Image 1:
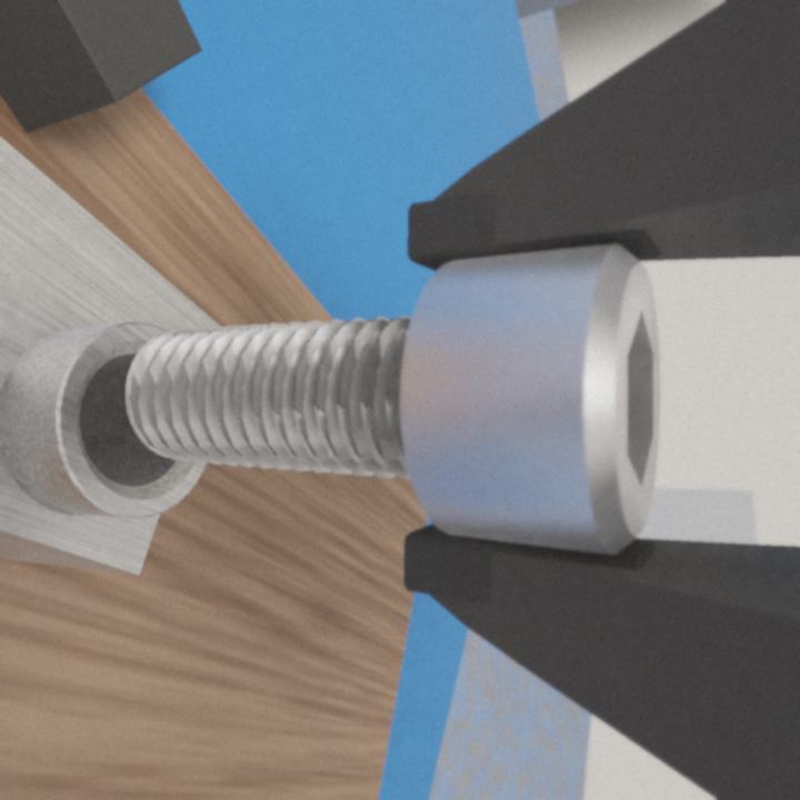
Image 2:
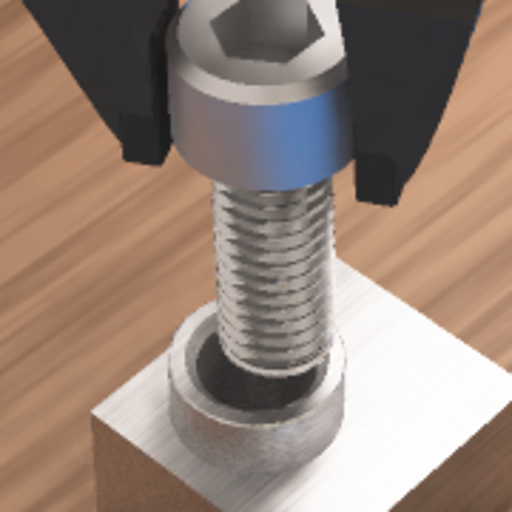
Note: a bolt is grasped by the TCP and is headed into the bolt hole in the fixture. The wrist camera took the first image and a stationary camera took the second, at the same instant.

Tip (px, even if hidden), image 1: [177, 394]
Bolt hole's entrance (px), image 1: [147, 419]
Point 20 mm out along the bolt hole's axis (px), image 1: [249, 416]
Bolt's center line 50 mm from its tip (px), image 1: [487, 398]
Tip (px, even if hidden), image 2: [277, 337]
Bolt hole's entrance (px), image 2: [257, 356]
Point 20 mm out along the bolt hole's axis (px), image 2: [257, 278]
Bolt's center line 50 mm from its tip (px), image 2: [269, 111]
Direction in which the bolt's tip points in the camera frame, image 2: [0.05, 0.71, 0.70]
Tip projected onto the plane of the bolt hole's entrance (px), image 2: [277, 362]
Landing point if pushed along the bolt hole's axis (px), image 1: [147, 396]
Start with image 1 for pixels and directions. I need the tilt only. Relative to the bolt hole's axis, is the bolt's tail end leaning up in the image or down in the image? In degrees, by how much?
Down, 3°
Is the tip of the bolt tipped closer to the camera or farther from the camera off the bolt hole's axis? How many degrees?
Farther, 3°
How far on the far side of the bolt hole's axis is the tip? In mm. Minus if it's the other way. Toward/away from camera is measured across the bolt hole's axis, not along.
0
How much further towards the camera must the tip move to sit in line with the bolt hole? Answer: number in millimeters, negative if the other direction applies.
0
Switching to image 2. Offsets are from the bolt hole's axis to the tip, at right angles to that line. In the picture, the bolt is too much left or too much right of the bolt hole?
Too much right
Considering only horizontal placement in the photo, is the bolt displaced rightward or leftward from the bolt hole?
It's displaced rightward.
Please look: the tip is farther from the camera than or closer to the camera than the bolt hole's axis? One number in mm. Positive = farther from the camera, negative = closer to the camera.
-1
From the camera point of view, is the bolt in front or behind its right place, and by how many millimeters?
In front, 1 mm
